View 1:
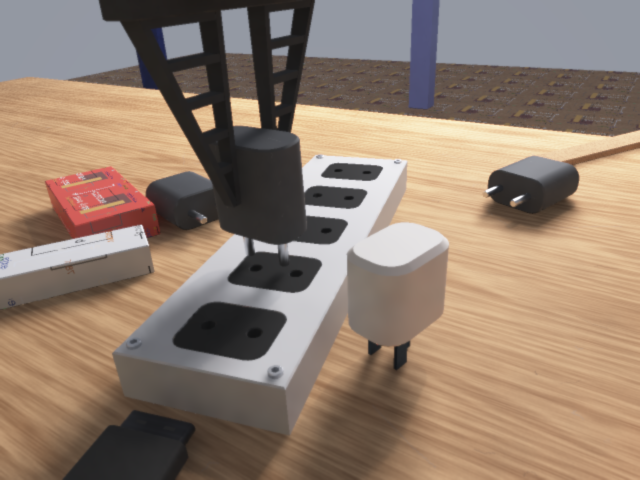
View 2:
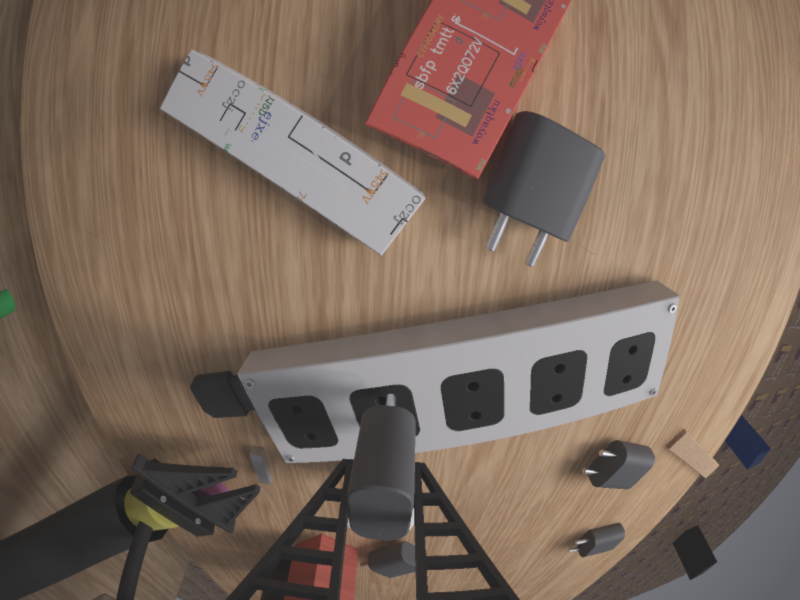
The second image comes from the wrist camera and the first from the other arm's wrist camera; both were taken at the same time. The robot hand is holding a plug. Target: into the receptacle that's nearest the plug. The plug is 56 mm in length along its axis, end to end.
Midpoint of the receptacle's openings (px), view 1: (275, 270)
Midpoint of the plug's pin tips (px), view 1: (267, 259)
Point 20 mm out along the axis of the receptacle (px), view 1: (271, 229)
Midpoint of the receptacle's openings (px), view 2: (385, 415)
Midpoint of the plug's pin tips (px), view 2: (390, 412)
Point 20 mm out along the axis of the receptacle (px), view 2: (384, 446)
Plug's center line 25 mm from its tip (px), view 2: (386, 453)
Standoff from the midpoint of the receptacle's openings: 3.2 mm
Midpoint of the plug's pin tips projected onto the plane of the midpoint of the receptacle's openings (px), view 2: (390, 407)
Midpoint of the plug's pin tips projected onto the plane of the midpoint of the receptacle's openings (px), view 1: (267, 265)
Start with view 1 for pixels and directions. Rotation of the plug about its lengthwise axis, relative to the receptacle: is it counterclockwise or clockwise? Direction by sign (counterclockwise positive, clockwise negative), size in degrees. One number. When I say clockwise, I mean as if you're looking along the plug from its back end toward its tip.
-14.0
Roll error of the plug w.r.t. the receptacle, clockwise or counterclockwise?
Clockwise
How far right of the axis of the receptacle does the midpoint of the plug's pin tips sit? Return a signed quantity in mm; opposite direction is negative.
-3.1
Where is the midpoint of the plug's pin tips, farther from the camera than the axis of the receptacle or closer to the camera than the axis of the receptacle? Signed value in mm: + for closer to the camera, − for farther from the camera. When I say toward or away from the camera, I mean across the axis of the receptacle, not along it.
-5.1
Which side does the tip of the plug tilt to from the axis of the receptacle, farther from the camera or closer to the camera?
Farther
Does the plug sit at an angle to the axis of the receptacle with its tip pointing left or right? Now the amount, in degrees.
1.3° right
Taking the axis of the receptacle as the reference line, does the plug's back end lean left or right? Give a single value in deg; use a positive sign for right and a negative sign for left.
-1.3
